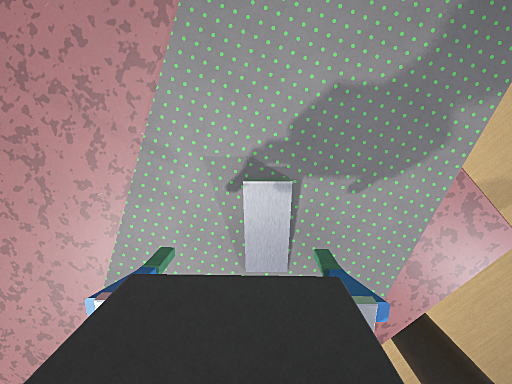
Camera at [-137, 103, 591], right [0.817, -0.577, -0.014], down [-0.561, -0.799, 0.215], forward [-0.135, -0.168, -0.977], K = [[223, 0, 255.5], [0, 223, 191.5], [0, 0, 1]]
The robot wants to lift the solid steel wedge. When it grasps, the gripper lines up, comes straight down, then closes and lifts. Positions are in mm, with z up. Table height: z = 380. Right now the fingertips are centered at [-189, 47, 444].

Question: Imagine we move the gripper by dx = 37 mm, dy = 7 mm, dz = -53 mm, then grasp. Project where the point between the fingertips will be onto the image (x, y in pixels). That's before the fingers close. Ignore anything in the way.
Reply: [275, 197]

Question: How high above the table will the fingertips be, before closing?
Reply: 12 mm

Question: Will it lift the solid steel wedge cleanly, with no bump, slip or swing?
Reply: Yes

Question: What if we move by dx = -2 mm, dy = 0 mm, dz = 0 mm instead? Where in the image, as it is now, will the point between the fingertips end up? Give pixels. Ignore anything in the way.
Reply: [241, 254]

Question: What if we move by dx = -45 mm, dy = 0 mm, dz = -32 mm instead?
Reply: [205, 261]

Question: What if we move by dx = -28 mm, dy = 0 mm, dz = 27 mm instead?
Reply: [204, 297]

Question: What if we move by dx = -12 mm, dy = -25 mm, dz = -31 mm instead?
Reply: [252, 264]

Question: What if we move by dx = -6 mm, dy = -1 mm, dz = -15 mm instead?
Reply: [239, 247]

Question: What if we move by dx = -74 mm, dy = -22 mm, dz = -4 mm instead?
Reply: [184, 319]

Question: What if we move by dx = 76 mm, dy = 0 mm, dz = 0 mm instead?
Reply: [336, 192]

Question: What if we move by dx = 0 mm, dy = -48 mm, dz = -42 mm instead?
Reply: [277, 269]
